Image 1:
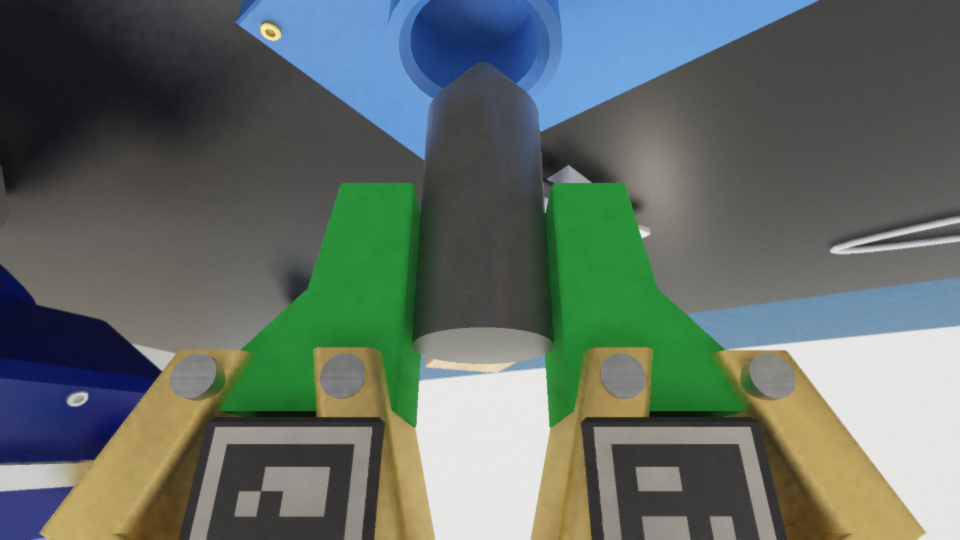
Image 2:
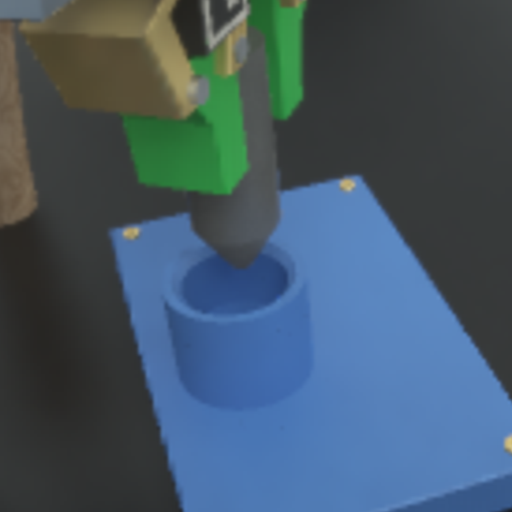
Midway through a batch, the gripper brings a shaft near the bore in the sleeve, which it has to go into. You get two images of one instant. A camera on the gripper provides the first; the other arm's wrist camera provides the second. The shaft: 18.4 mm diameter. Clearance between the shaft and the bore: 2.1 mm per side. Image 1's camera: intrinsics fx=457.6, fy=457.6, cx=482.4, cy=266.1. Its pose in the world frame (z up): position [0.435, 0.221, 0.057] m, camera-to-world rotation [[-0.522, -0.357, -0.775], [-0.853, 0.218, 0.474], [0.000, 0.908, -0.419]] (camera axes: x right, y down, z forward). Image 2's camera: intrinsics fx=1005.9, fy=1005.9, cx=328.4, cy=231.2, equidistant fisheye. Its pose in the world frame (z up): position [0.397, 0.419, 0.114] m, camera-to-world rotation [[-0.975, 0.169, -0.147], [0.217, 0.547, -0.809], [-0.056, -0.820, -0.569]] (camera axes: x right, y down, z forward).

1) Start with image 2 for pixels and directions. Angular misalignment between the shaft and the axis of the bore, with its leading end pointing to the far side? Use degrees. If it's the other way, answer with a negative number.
0.0
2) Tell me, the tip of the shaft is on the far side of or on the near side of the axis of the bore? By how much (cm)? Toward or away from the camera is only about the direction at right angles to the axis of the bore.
Far side, 0.1 cm
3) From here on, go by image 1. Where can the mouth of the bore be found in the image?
(474, 55)
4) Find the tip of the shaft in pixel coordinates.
(482, 72)
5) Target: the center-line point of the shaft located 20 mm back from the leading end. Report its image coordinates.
(482, 165)
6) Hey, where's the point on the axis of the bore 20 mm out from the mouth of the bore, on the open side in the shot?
(473, 146)
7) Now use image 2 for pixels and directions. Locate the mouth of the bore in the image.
(233, 275)
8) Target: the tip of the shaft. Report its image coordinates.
(241, 262)
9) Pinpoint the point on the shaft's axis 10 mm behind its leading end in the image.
(236, 222)
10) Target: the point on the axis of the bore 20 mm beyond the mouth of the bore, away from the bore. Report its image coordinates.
(222, 193)
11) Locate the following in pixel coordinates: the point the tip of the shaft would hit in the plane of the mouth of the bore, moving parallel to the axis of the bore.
(243, 272)
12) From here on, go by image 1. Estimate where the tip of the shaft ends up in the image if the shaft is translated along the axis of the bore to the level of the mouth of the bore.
(482, 62)
